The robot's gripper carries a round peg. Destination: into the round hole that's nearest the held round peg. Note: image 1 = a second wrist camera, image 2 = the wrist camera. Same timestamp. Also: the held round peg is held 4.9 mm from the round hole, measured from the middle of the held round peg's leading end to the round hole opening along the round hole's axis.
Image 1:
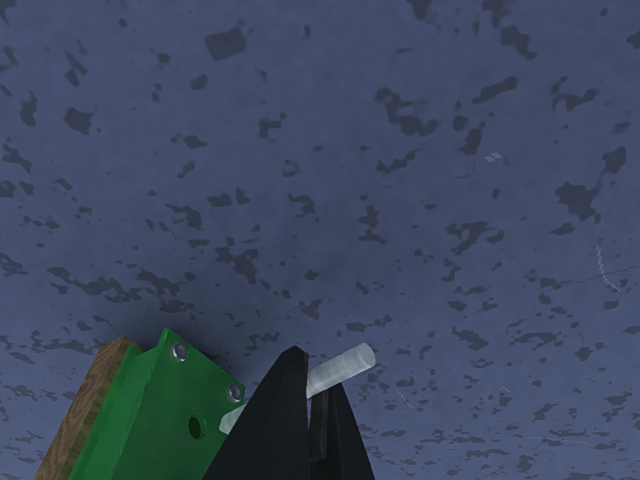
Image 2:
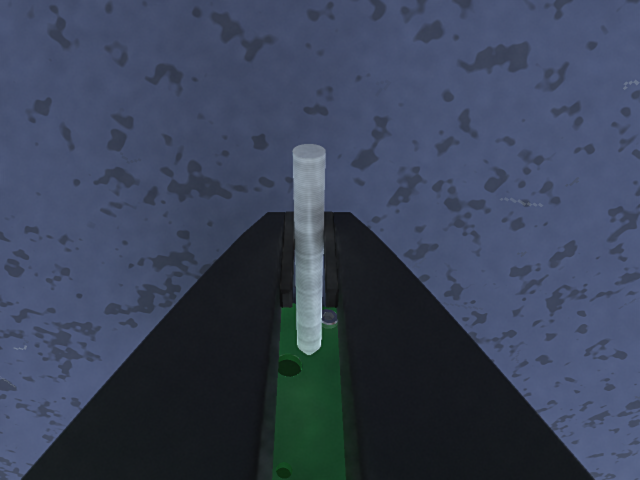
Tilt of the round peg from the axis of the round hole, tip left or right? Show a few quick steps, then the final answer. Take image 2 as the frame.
Tip at (309, 352)
50 mm back along its center line: (309, 158)
If it were straight, that would be at (350, 162)
The difference has a component of 41.5 px left
At about 5.9 px/mm, that's 41.5 / 5.9 = 7.0 mm
Its rear end leans asin(7.0 / 50) = 8° that way, so its tip points right
Answer: right
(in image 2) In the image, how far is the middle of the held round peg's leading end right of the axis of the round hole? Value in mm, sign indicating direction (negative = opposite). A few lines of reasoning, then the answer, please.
Tip at (309, 352), round hole at (288, 364)
Gap along the axis ≈ 4.9 mm
Pushed straight in, it lands at (306, 365)
Its miss has a component of 17.3 px right
Scale that way ≈ 4.18 px/mm
Offset = 17.3 / 4.18 = 4.1 mm
Answer: 4.1
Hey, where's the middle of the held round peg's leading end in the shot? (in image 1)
(221, 428)
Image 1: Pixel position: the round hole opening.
(197, 426)
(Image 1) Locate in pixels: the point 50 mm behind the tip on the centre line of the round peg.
(363, 356)
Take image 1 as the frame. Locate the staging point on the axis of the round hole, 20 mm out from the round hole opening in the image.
(253, 406)
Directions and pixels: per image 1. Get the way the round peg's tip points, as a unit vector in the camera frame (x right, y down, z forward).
[-0.74, 0.51, 0.45]
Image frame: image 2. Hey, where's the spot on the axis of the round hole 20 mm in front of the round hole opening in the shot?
(299, 305)
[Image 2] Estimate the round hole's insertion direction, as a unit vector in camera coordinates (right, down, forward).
[-0.16, 0.79, 0.59]
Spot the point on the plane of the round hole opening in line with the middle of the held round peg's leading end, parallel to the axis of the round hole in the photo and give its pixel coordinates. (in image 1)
(208, 432)
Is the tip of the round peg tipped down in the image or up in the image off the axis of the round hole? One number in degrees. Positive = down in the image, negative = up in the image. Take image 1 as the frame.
5
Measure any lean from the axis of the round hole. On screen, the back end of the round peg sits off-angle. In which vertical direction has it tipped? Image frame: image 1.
Up
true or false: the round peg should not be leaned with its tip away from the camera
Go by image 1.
true
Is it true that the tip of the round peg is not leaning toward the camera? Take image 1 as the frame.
Yes
